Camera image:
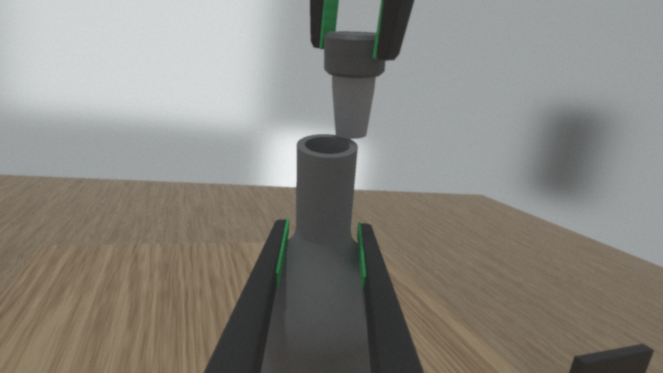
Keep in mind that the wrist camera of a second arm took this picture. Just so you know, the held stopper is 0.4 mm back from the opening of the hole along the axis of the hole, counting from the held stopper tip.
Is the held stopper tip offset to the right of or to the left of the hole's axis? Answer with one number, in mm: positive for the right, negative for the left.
6.2

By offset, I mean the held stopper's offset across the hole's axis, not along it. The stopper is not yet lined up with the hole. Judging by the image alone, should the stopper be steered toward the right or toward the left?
Toward the left

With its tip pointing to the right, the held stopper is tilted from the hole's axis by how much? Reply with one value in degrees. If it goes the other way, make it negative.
1

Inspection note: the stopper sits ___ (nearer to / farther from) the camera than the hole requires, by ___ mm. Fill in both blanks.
Farther from, 8.2 mm

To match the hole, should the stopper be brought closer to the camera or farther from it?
Closer
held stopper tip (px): (350, 134)
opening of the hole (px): (327, 144)
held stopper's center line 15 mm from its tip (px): (353, 79)
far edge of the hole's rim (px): (328, 136)
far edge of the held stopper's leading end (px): (350, 129)
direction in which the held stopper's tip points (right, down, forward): [-0.03, 0.90, 0.43]
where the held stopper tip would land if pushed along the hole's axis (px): (350, 135)
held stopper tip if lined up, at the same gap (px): (327, 143)
